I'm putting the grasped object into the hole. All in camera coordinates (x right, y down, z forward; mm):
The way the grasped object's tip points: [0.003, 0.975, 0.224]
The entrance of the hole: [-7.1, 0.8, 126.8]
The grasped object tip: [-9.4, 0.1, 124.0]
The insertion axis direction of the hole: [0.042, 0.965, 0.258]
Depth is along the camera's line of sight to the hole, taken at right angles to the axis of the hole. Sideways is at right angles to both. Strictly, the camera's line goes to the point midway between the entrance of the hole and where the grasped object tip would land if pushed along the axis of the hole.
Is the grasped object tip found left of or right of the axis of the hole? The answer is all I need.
Left
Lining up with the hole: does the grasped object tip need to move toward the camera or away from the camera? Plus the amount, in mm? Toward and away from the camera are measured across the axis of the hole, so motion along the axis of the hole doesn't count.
Away, 2.3 mm
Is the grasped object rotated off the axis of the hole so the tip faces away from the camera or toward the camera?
Toward
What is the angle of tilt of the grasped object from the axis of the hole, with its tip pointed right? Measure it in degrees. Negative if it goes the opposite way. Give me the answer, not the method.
-2
